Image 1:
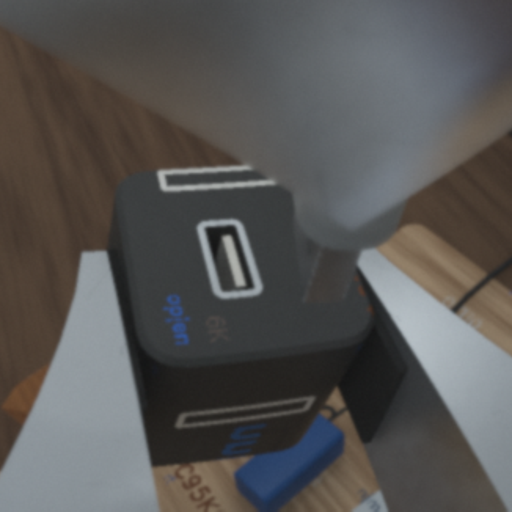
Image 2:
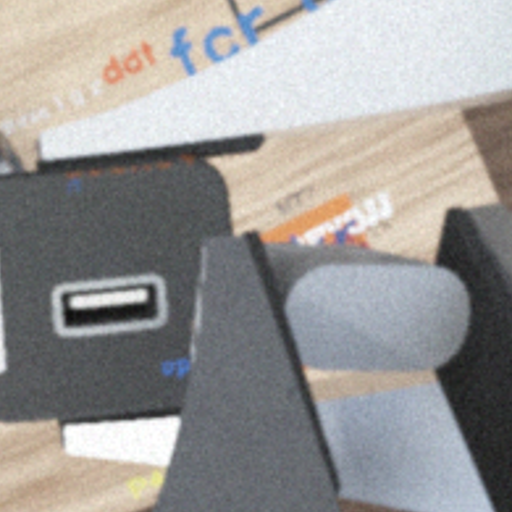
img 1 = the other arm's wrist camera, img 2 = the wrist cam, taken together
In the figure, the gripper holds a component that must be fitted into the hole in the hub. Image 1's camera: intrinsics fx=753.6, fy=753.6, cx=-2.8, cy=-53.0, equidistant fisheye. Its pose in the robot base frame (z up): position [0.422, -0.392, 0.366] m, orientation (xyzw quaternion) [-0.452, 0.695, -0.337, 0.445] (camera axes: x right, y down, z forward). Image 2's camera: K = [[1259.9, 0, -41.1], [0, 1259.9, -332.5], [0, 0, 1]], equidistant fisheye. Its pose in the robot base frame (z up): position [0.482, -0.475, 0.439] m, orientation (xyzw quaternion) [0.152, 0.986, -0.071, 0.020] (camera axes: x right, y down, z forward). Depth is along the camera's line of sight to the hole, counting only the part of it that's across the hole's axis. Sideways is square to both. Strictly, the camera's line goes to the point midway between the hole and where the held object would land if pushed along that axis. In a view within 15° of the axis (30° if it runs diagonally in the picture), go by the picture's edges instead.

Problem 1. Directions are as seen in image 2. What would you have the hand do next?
Tilt the component's tail end 5 deg toward the top of the picture, pivoting on its tip. Roll it 11 deg counterclockwise, as seen from its tail end. Move the component 17.6 mm left and 3.2 mm toward the bottom of the picture. Then slide it straight in.
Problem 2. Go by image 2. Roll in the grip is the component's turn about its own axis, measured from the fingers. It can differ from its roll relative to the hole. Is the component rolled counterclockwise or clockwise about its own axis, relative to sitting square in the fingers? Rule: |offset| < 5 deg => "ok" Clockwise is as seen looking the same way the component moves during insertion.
Clockwise
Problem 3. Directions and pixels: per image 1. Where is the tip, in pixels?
(317, 259)
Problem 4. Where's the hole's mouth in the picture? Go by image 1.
(228, 257)
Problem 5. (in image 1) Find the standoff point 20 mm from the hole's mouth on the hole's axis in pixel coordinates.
(259, 155)
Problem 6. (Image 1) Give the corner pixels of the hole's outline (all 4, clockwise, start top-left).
(203, 226), (235, 224), (255, 289), (221, 292)
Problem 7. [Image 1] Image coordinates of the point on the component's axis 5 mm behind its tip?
(326, 230)
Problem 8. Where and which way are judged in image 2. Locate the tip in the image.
(277, 277)
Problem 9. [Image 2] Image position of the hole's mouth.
(110, 305)
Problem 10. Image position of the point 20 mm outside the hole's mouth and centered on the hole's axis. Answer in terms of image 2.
(126, 313)
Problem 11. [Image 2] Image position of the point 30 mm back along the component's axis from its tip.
(353, 308)
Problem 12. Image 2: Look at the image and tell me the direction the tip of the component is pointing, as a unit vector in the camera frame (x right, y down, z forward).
[0.01, 0.36, 0.93]
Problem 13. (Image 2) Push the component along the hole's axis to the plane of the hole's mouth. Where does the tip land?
(243, 274)
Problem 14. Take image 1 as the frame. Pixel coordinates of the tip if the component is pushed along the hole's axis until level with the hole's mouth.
(271, 358)
